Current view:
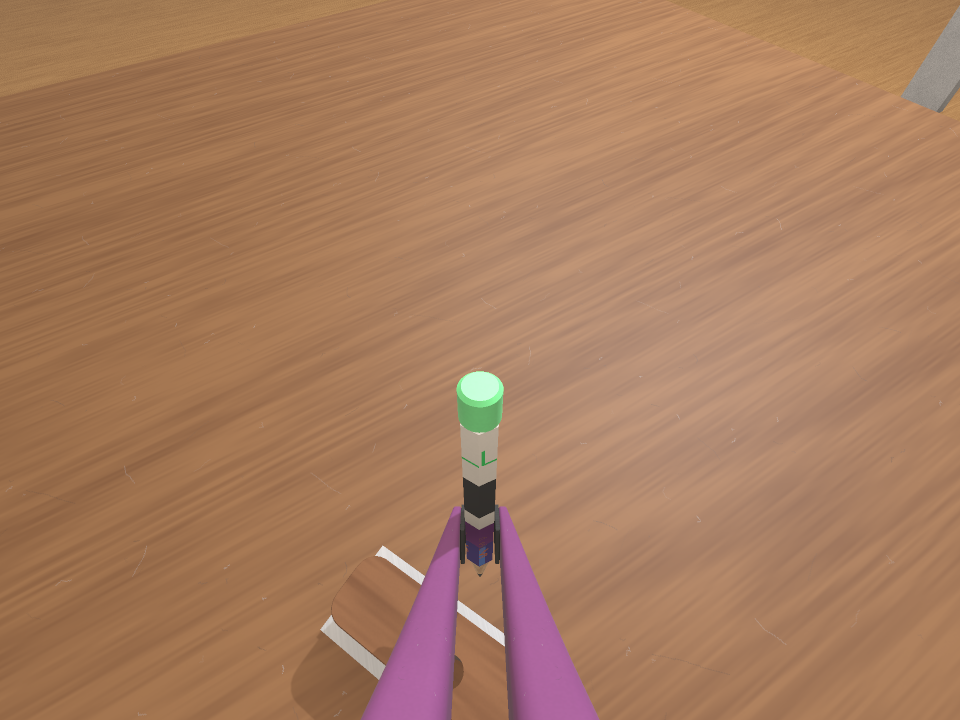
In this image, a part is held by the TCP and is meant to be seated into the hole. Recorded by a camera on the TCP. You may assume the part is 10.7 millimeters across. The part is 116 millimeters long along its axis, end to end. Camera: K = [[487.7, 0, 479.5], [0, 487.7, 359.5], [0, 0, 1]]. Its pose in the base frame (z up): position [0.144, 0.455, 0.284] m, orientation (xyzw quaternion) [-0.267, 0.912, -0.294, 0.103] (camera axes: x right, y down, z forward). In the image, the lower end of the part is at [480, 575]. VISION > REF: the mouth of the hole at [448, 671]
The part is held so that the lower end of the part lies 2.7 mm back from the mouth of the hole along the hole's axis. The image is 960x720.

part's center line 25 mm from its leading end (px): [480, 550]
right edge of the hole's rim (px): [463, 671]
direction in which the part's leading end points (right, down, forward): [0.00, 0.69, 0.72]
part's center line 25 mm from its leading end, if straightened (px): [477, 559]

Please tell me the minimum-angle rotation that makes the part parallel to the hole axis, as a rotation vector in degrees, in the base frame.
[-7, -3, 0]

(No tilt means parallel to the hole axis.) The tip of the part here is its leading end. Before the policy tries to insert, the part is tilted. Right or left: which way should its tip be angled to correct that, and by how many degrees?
Right, 2 degrees

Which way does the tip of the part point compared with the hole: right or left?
Left

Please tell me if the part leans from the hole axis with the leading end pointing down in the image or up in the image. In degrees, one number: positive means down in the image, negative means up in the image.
+7

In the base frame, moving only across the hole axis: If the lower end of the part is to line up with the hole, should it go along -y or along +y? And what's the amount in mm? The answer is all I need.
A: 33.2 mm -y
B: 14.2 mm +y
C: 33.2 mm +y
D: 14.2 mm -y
C

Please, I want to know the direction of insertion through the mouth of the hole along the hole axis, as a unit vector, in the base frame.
[0.00, 0.00, -1.00]

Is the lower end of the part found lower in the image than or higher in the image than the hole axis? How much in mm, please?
32.1 mm higher

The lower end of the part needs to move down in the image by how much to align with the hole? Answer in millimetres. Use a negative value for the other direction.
+32.1
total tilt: 8 degrees
